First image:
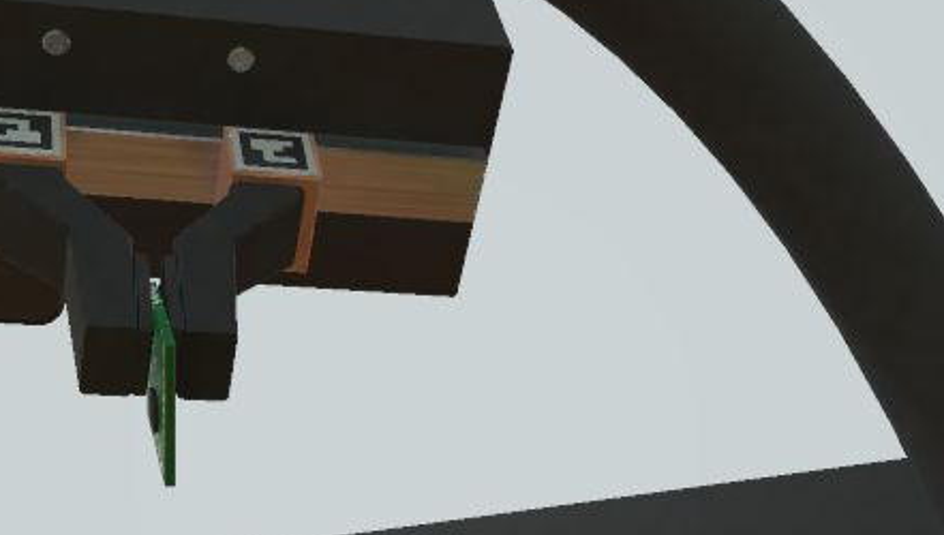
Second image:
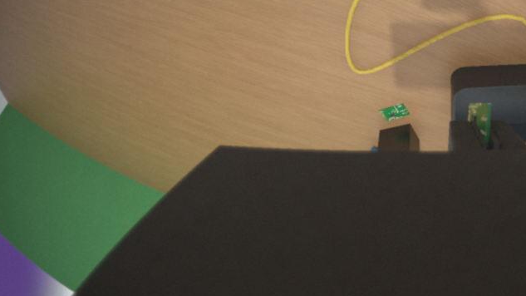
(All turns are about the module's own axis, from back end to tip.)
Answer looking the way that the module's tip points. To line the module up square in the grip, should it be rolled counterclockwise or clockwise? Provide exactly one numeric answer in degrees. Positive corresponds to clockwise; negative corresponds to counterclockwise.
-4
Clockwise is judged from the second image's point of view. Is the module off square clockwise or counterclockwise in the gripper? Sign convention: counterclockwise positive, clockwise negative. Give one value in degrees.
-4
